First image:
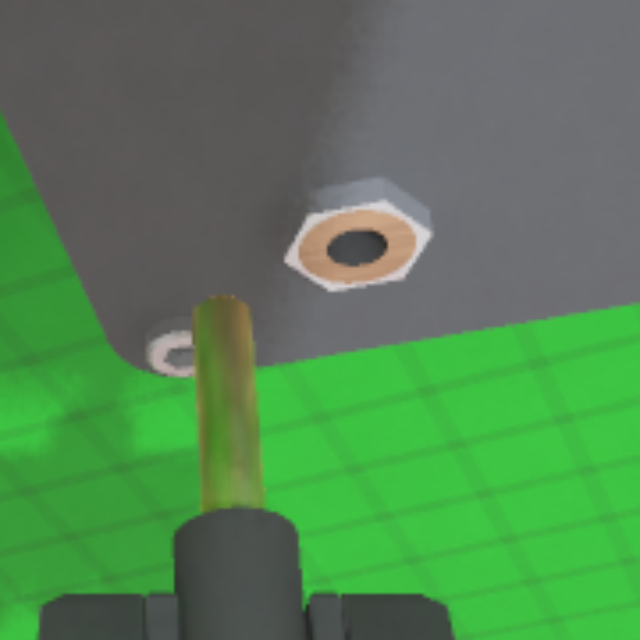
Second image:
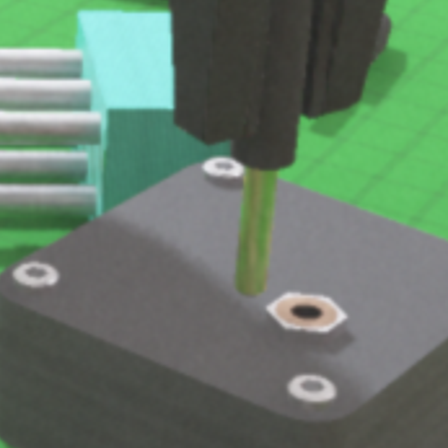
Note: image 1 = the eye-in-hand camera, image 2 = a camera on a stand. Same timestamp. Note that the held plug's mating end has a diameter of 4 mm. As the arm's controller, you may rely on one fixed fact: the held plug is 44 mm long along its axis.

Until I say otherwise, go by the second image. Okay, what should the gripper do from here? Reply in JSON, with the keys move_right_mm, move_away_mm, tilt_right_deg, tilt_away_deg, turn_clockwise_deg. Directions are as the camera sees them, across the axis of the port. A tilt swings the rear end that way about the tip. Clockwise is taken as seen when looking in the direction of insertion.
{"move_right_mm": 7.3, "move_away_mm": 6.4, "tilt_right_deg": 0, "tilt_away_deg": 0, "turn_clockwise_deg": 0}
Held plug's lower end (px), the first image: (220, 308)
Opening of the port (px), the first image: (357, 247)
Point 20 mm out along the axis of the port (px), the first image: (384, 496)
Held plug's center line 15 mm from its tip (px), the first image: (232, 498)
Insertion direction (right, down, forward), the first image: [0.00, -0.86, 0.51]
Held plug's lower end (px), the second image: (249, 291)
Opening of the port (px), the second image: (306, 312)
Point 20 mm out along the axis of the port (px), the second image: (324, 168)
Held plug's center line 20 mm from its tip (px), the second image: (264, 141)
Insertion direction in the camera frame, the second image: [-0.10, 0.83, 0.55]
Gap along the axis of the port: 5 mm
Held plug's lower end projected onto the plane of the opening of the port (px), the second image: (245, 330)
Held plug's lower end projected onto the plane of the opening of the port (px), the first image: (216, 243)
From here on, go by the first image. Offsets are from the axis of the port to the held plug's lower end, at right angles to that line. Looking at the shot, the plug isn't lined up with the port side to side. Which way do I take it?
Right
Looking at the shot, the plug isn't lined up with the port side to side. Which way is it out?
Left
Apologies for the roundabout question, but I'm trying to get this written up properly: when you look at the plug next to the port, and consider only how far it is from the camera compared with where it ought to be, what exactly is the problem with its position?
It's too close to the camera
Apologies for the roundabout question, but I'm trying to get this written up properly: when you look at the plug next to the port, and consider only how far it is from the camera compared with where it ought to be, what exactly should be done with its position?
Move it farther from the camera
